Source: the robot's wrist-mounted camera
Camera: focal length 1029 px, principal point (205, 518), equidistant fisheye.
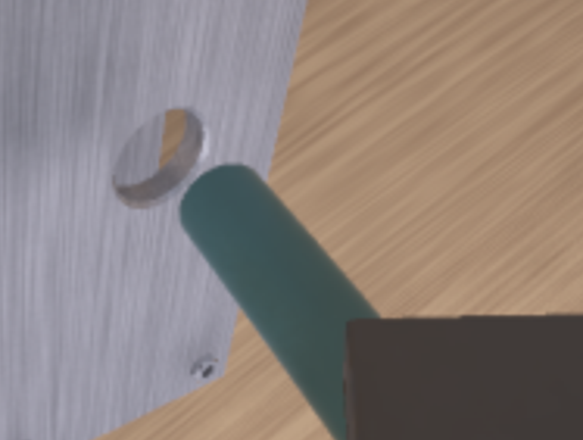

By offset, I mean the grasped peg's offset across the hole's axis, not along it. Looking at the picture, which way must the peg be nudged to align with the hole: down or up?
Down

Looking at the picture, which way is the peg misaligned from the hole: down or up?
Up

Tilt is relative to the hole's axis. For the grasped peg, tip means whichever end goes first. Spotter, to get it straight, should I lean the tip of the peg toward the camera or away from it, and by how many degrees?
Toward the camera, 14.1°

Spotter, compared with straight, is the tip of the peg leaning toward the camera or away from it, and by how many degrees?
Away from the camera, 14.1°

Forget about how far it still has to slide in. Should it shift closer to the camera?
No

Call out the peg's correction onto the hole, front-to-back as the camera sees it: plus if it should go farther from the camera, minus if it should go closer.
+5 mm

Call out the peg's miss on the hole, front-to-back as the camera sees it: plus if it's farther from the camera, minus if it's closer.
-5 mm
